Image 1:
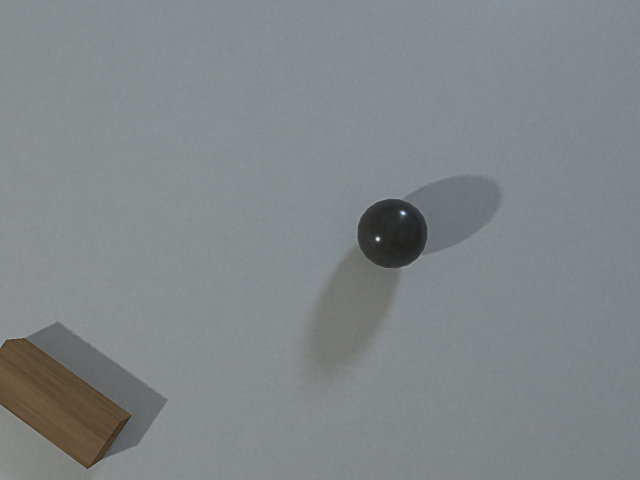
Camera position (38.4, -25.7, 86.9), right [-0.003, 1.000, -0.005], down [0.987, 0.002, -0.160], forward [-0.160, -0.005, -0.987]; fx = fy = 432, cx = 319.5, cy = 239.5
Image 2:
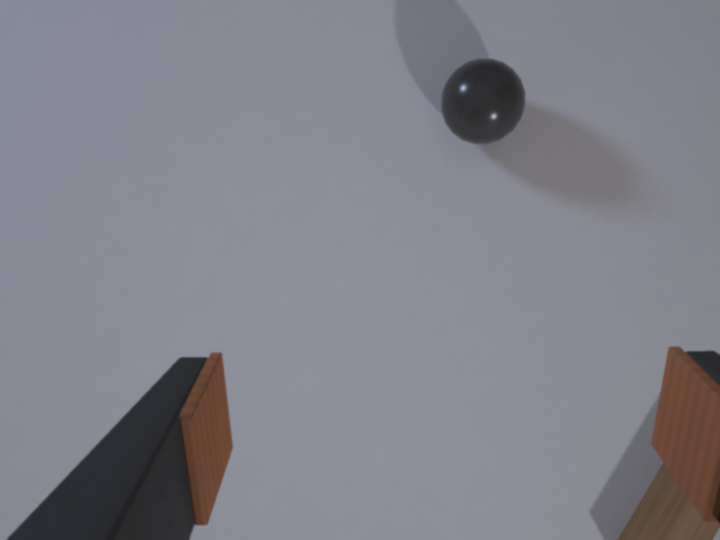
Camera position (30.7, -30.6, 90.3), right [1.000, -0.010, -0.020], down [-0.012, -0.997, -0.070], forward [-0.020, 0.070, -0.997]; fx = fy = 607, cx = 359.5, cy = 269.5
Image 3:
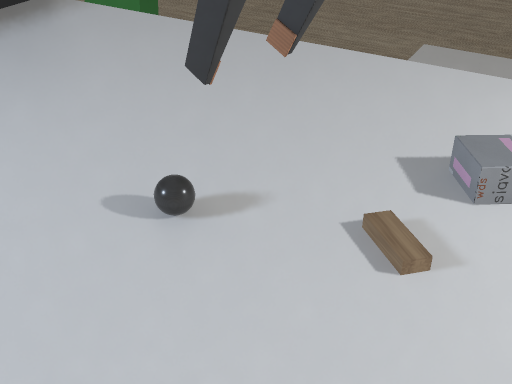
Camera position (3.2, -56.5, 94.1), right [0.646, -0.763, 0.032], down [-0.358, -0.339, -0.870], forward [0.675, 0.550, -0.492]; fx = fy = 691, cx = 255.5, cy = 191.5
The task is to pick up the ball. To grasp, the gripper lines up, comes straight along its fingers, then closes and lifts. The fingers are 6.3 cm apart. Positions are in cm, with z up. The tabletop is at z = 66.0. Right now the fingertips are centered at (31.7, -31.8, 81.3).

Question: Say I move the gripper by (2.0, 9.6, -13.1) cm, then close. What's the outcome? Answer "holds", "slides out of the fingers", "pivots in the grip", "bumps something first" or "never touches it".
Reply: holds
